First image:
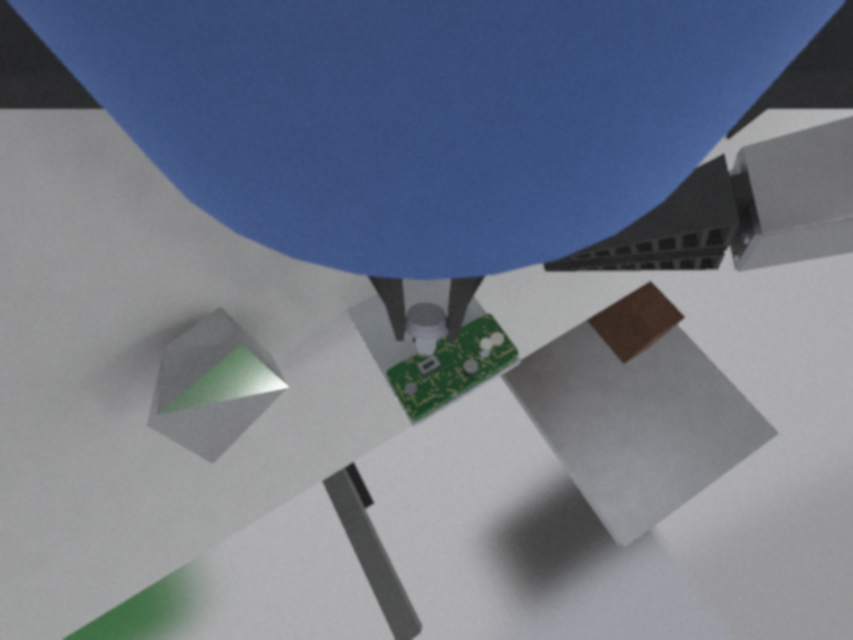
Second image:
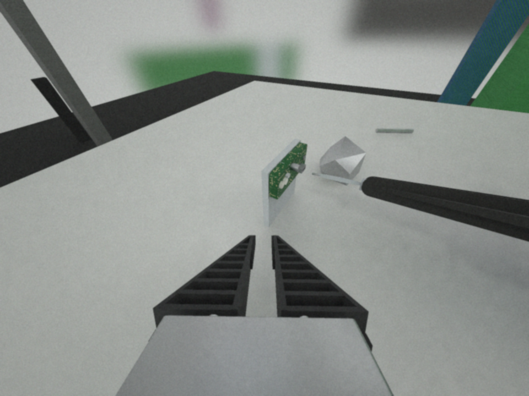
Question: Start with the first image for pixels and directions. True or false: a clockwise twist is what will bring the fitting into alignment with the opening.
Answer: False
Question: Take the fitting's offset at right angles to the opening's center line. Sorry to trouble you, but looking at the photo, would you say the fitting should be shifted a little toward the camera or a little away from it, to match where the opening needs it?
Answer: toward
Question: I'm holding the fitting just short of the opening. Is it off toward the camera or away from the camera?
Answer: It's off away from the camera.
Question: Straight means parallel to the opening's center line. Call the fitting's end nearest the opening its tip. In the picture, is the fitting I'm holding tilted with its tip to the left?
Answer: Yes
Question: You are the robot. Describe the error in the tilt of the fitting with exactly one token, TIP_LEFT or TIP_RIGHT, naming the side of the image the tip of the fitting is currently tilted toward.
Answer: TIP_LEFT
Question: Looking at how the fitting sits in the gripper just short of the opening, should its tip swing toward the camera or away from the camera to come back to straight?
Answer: Its tip should swing 6° toward the camera.
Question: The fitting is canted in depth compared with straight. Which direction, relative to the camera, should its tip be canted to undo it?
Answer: Toward the camera
